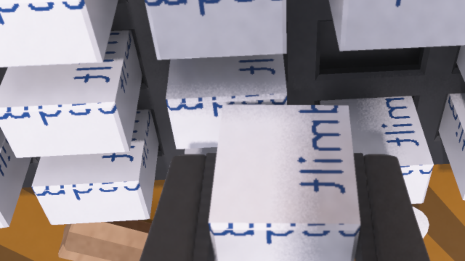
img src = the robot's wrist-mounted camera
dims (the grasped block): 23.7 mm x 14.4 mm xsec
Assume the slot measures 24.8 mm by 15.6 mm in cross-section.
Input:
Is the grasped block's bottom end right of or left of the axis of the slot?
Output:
left
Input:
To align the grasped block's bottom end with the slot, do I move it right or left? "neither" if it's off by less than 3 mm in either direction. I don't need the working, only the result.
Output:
right
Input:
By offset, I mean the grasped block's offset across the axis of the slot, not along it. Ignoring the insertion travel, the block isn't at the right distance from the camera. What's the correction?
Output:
Move it farther from the camera.
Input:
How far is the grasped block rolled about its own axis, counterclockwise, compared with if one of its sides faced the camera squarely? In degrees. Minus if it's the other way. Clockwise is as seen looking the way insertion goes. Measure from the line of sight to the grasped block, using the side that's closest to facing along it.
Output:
0
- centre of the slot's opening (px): (373,49)
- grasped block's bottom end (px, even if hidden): (285,128)
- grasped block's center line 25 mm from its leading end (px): (284,235)
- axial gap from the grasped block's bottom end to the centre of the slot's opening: 26.0 mm
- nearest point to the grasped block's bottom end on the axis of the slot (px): (395,128)
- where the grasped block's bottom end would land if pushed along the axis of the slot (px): (277,48)
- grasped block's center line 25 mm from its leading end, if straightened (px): (295,234)
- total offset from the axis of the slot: 22.4 mm
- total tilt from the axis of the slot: 4°
